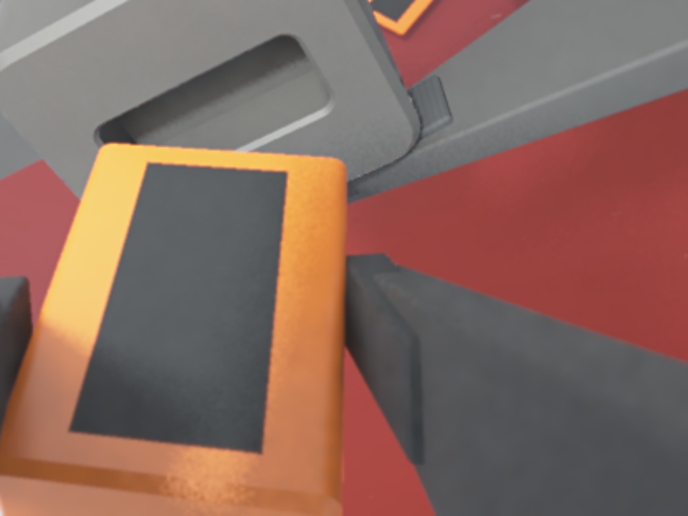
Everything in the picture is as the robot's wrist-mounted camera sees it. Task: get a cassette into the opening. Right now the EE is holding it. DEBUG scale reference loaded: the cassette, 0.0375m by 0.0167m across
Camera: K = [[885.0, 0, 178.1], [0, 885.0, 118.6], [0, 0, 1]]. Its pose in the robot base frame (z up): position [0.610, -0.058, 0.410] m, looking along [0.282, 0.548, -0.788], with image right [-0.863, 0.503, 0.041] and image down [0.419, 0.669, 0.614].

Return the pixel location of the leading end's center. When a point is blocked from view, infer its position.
(222, 186)
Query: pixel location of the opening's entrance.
(213, 119)
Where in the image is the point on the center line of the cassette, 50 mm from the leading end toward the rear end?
(168, 482)
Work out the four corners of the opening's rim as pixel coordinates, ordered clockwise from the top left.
(91, 132), (292, 32), (336, 106), (145, 195)
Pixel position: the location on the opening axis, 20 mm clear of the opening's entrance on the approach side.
(223, 199)
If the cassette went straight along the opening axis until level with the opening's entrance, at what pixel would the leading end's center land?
(213, 119)
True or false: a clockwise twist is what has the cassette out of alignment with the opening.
True
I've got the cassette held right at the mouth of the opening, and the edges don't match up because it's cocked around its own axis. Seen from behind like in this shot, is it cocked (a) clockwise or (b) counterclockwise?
a
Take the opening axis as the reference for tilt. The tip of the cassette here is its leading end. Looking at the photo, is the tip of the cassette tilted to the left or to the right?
To the right.
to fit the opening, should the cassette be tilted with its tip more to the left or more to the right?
left
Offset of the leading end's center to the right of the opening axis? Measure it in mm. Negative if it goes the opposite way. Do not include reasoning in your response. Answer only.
0.0
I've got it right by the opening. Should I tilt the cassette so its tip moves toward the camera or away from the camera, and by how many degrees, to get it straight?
Tip toward the camera, 2°
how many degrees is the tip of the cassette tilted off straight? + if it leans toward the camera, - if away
-2°
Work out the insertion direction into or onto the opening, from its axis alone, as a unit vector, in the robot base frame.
[0.01, 0.00, -1.00]
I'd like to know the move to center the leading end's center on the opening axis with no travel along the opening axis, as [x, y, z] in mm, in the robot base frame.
[0.0, 0.0, 0.0]
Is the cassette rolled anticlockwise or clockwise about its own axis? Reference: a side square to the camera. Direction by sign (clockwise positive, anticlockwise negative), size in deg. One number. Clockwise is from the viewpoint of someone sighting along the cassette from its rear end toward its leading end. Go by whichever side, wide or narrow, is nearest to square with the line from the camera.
-9
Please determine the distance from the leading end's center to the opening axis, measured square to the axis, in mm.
0.0 mm
